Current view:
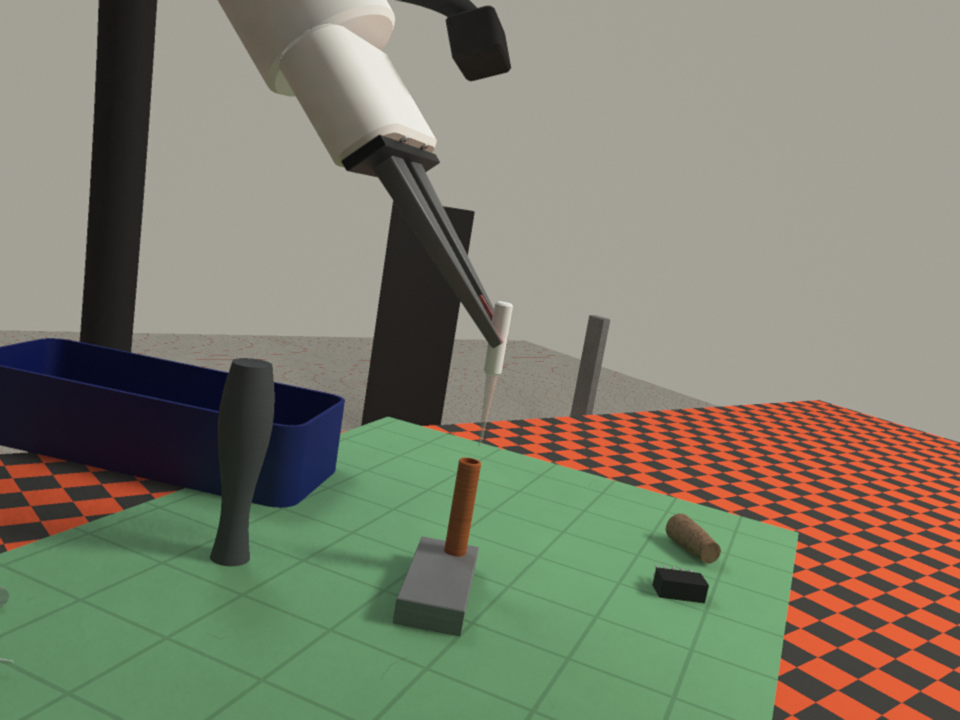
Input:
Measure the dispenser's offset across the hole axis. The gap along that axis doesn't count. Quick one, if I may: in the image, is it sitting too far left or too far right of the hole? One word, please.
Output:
right
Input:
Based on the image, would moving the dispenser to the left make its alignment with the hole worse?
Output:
No
